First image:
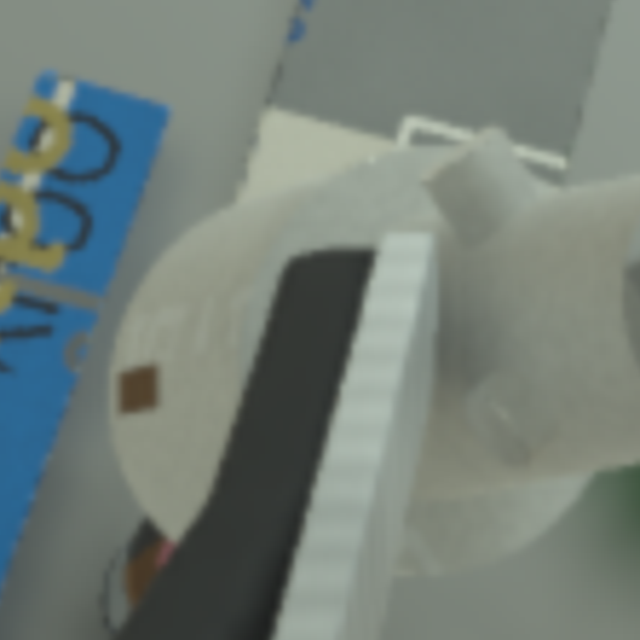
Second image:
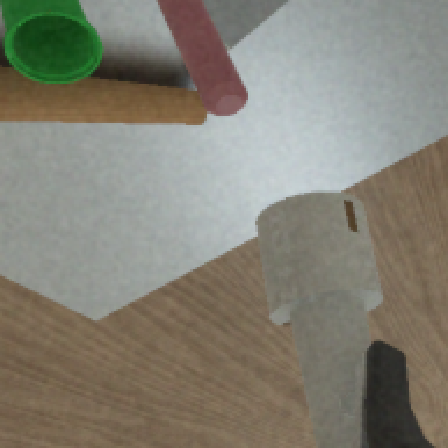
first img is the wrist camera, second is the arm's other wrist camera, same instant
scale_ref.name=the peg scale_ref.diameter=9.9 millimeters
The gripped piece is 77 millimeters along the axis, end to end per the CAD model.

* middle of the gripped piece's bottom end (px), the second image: (310, 215)
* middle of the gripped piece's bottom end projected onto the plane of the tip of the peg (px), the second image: (255, 104)
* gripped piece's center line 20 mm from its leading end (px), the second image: (327, 309)

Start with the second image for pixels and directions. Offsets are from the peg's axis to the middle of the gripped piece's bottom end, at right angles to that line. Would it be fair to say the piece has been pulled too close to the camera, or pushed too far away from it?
pushed

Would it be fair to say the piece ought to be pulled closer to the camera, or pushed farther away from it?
pulled
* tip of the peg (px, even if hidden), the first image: (282, 515)

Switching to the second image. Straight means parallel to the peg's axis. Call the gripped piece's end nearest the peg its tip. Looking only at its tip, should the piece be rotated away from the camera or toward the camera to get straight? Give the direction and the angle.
Away from the camera, 8°
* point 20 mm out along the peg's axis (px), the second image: (261, 173)
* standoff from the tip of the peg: 32.4 mm

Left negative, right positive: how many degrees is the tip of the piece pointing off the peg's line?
15°

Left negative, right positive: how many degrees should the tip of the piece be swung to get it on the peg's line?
-15°
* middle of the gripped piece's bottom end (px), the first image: (294, 382)
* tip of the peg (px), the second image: (229, 105)
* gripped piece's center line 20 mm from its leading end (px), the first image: (442, 354)
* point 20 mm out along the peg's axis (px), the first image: (312, 494)
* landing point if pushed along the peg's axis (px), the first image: (248, 435)

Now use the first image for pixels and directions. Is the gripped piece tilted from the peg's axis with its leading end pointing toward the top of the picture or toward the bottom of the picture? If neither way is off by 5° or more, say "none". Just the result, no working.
none

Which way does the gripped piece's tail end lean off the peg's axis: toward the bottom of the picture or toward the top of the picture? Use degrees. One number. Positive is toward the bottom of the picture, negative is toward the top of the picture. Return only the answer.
1

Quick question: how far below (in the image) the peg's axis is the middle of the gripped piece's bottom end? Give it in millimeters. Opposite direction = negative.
-5.2
